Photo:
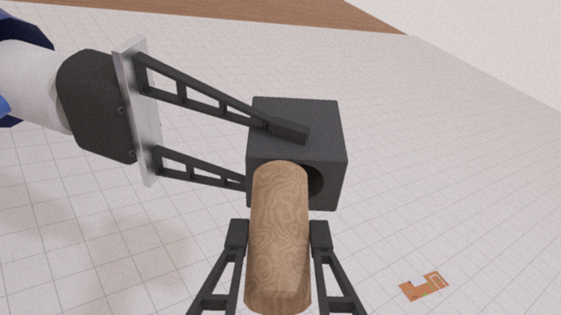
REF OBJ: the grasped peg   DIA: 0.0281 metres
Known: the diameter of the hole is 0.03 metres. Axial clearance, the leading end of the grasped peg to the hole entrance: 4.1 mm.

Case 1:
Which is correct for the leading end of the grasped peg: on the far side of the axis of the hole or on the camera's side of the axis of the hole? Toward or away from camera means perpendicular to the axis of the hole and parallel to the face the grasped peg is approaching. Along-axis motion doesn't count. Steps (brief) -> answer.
Tip at [280, 174], hole at [296, 183]
Gap along the axis ≈ 4.1 mm
Pushed straight in, it lands at [280, 169]
Its miss has a component of 13.7 px towards the camera
Scale that way ≈ 1.29 px/mm
Offset = 13.7 / 1.29 = 10.6 mm
Answer: Camera's side
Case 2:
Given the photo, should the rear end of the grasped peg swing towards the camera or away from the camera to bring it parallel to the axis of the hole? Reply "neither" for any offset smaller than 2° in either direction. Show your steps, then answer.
Tip at [280, 174]
50 mm back along its center line: [278, 266]
If it were straight, that would be at [278, 259]
The difference has a component of 8.2 px away from the camera
At about 1.25 px/mm, that's 8.2 / 1.25 = 6.6 mm
Its rear end leans asin(6.6 / 50) = 8° that way, so its tip points towards the camera
Answer: Towards
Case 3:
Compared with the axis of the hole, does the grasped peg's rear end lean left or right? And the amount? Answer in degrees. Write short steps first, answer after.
Tip at [280, 174]
50 mm back along its center line: [278, 266]
If it were straight, that would be at [278, 259]
The difference has a component of 1.0 px left
At about 2.32 px/mm, that's 1.0 / 2.32 = 0.4 mm
Its rear end leans asin(0.4 / 50) = 0° that way
Answer: 0°
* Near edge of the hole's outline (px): [297, 163]
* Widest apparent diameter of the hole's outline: 54 px
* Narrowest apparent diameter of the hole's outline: 37 px
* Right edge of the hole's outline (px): [324, 183]
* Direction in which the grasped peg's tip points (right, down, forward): [0.02, -0.77, 0.64]
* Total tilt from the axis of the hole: 8°
